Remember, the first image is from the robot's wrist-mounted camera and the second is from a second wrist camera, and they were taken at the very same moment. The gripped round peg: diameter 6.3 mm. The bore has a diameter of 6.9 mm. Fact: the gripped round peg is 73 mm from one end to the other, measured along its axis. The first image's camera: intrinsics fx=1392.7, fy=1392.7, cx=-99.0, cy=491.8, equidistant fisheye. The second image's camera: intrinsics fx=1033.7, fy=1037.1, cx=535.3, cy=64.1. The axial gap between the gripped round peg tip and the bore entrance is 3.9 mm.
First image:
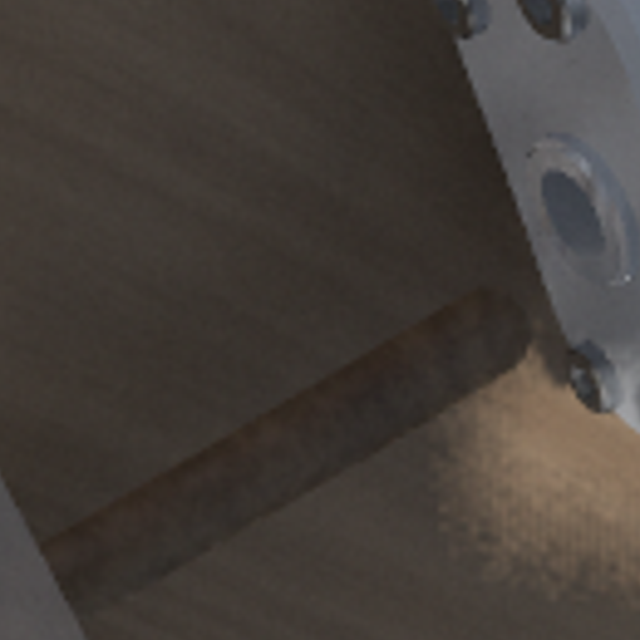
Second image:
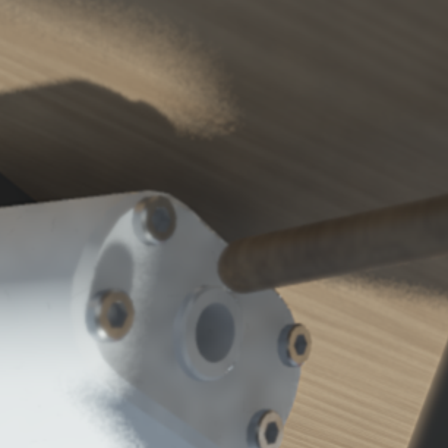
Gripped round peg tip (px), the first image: [523, 310]
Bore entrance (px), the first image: [572, 216]
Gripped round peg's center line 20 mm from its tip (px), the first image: [285, 453]
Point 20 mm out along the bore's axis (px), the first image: [326, 352]
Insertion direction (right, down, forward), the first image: [0.88, -0.47, -0.06]
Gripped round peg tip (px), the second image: [224, 270]
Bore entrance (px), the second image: [215, 332]
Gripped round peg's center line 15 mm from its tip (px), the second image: [330, 248]
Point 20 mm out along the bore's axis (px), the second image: [358, 325]
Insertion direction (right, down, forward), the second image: [-0.91, 0.14, 0.38]
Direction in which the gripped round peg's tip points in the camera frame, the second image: [-0.90, 0.23, 0.38]
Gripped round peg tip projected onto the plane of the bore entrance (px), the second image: [198, 272]
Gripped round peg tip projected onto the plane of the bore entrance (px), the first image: [565, 286]
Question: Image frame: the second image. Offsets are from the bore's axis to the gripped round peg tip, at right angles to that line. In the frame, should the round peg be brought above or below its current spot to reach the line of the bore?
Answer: Below
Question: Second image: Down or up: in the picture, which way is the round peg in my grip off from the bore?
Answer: up
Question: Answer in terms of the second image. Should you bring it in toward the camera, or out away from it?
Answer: Out away from it
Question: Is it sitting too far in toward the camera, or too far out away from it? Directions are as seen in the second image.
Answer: Too far in toward the camera
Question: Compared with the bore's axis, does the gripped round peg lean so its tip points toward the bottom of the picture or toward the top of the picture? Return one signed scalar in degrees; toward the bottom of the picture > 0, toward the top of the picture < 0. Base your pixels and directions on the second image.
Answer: 6
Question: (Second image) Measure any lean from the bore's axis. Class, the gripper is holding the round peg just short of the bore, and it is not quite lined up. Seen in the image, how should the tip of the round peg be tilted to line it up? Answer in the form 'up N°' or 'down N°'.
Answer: up 6°
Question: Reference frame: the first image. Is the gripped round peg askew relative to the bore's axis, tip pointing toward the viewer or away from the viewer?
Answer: Toward
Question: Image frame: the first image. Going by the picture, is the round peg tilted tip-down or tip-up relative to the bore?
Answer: tip-up
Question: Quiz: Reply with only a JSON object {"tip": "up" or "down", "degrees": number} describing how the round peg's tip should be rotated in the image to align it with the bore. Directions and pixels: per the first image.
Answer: {"tip": "down", "degrees": 2}
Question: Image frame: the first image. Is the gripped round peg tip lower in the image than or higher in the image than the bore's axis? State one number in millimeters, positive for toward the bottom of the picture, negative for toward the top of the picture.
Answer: 3.9
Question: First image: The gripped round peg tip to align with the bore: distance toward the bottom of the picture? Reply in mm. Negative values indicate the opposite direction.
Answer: -3.9
